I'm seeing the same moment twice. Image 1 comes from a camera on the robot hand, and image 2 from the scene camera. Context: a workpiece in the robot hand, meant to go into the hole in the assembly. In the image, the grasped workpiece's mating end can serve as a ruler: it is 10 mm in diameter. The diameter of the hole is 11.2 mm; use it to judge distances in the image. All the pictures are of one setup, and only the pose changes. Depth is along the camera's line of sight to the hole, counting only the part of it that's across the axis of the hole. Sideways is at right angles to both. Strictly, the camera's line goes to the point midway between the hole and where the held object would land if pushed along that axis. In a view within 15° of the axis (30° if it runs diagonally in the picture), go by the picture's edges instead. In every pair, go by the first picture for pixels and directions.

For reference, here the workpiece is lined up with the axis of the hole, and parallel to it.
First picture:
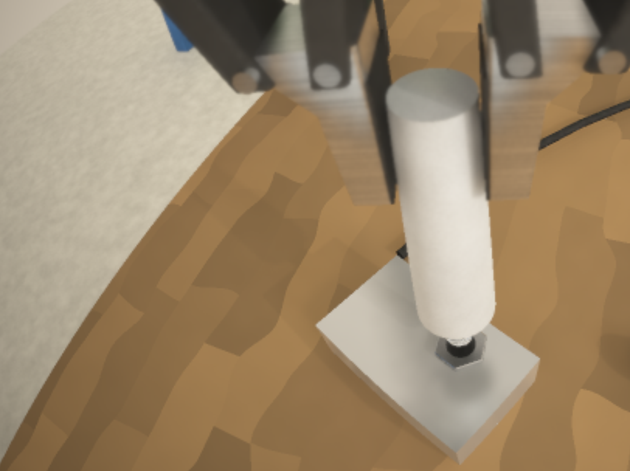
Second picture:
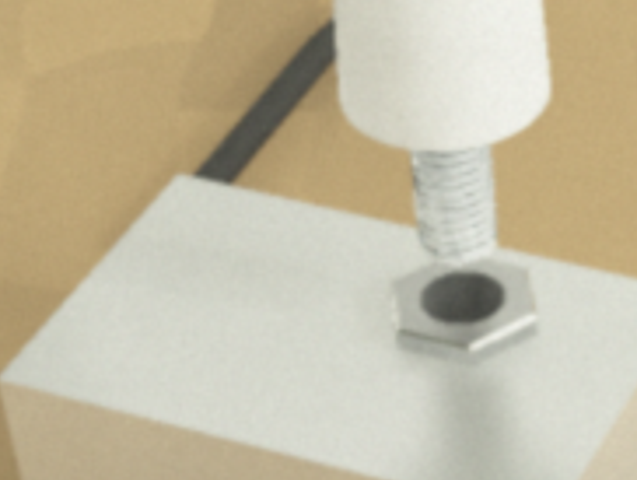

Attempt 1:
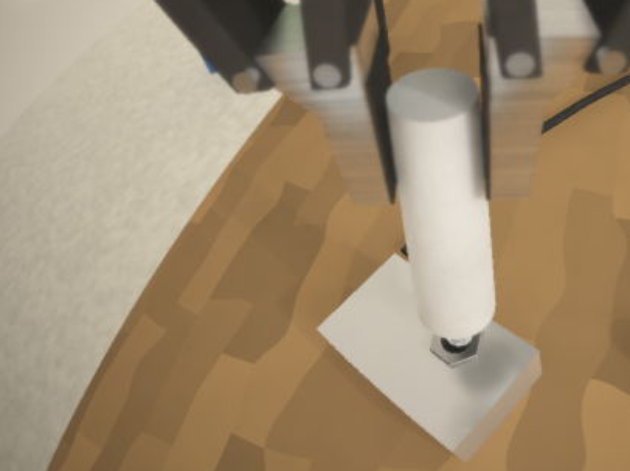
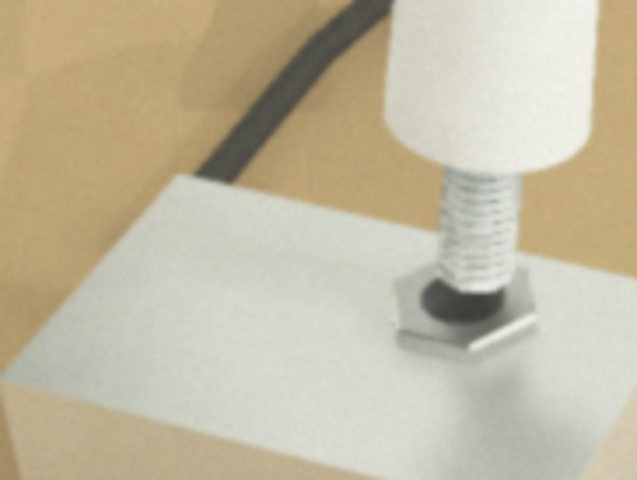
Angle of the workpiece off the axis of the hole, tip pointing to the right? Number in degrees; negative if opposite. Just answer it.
-8

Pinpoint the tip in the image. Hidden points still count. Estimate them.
(459, 334)

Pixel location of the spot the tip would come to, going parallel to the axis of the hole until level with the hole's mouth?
(461, 337)

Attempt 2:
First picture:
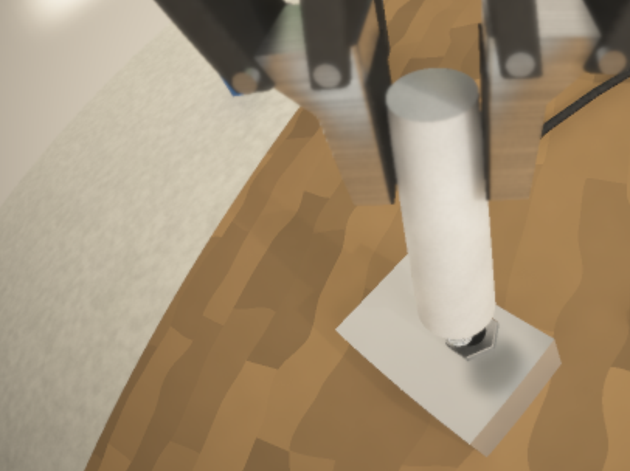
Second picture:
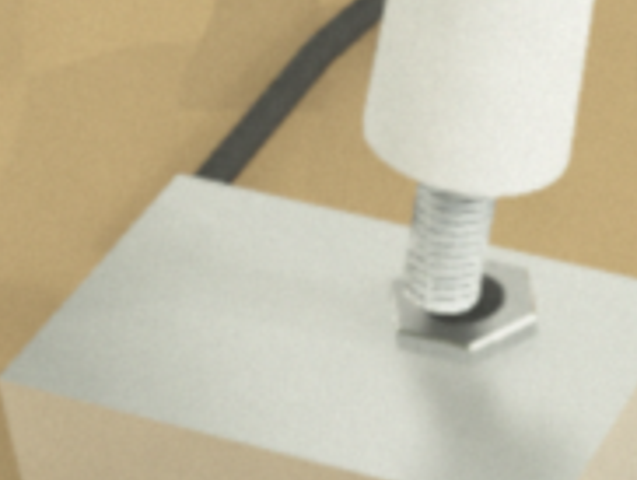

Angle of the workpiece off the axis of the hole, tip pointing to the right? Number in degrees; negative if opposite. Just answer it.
-11

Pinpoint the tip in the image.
(459, 334)

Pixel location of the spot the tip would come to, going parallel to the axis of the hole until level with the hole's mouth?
(462, 337)
